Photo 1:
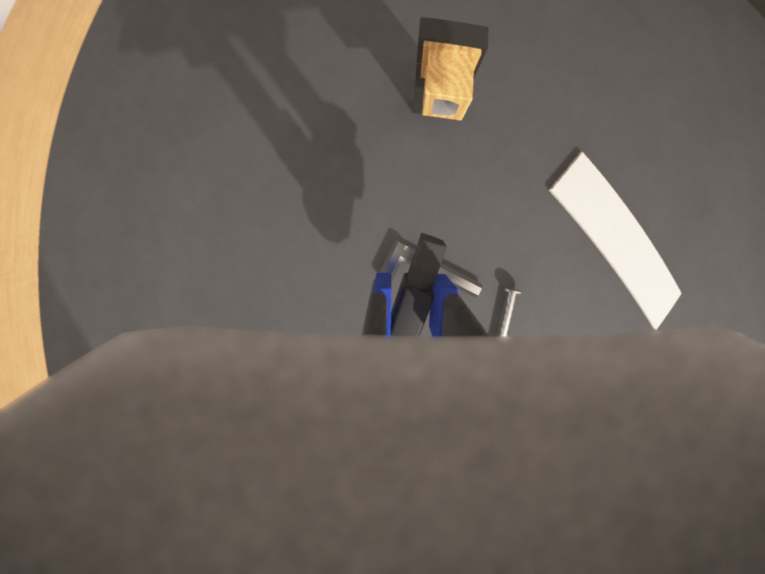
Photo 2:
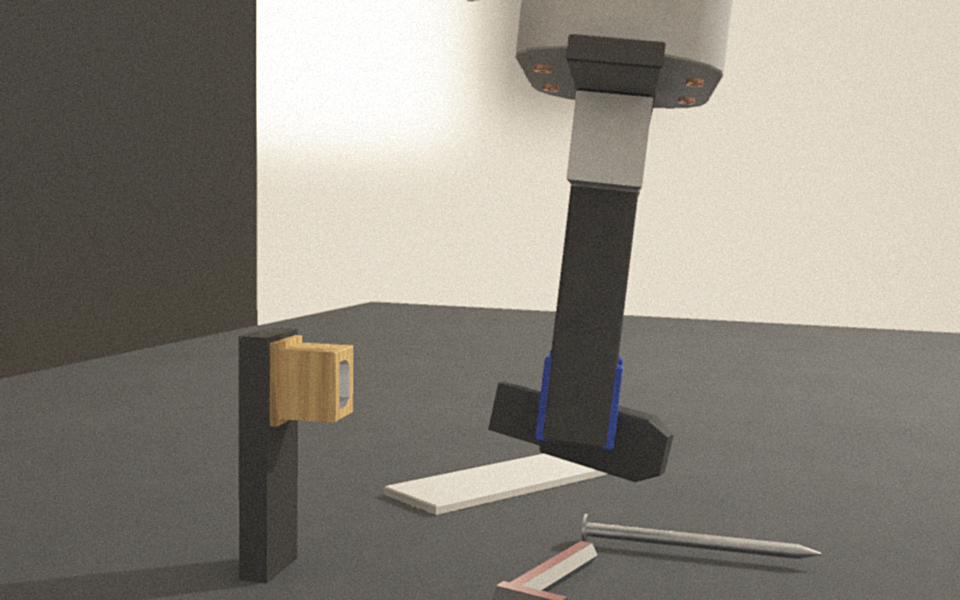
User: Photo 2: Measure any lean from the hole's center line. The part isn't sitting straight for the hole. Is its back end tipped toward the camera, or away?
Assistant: Toward

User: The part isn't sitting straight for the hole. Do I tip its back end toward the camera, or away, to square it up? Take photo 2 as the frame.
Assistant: Away

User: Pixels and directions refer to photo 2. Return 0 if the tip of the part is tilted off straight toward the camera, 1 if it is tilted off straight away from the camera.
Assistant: 1

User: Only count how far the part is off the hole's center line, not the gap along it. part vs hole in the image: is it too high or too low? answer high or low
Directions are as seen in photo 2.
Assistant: low

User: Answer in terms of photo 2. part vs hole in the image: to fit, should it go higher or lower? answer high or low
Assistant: high

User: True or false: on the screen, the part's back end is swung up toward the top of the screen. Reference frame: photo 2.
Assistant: False

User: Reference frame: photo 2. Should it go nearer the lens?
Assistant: Yes

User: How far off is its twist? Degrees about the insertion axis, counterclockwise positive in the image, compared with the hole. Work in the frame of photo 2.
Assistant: -3

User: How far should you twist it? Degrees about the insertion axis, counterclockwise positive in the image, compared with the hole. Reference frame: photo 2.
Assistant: +3

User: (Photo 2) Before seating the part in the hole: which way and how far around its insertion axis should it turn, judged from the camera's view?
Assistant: counterclockwise 3°
